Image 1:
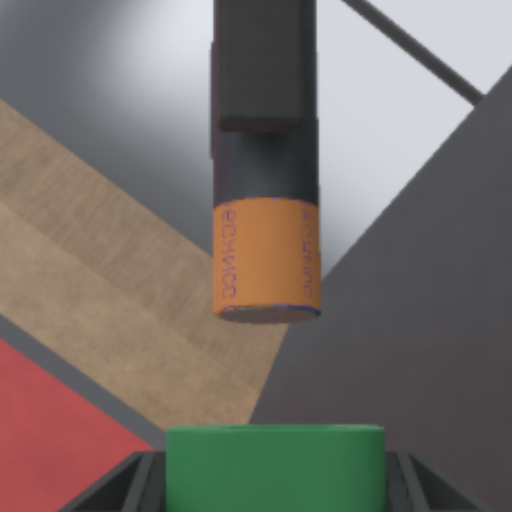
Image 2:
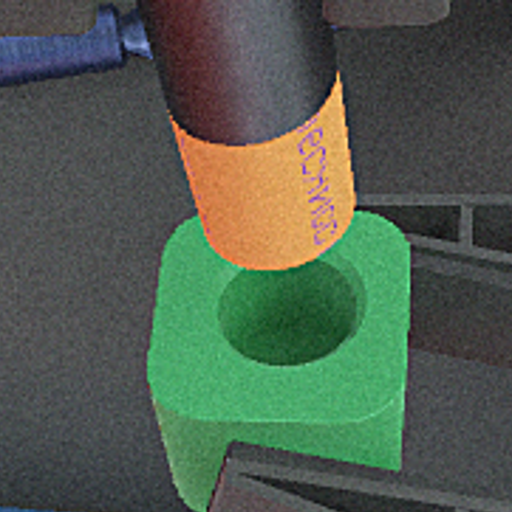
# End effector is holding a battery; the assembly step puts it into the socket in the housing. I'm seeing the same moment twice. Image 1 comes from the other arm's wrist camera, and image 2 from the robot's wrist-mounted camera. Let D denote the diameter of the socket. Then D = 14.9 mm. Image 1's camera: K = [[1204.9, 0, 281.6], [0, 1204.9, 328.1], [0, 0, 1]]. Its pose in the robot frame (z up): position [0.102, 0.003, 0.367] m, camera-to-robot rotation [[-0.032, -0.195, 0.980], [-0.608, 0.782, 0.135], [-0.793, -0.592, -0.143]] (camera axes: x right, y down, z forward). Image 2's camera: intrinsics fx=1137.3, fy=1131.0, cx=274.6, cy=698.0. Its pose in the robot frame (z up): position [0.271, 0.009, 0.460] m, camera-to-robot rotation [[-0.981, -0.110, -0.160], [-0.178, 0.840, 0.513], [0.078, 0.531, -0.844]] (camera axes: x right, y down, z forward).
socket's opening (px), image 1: (283, 427)
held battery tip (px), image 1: (267, 316)
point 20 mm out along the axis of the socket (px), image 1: (283, 276)
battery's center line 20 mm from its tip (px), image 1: (266, 170)
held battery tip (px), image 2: (278, 212)
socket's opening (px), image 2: (286, 302)
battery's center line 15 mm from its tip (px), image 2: (249, 73)
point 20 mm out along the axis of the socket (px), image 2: (274, 148)
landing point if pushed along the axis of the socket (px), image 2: (286, 318)
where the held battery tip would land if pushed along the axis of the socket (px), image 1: (267, 427)
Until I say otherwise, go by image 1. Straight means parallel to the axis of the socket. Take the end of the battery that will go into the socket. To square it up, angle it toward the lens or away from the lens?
Away from the lens
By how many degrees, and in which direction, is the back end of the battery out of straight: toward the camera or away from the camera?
5.8°, away from the camera
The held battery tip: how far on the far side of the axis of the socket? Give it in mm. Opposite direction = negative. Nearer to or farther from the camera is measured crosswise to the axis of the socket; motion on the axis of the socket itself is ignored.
0
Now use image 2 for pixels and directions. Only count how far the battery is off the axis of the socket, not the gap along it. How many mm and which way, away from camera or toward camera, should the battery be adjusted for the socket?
2 mm away from the camera.
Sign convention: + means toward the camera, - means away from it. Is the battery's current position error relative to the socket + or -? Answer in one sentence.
The error is +.
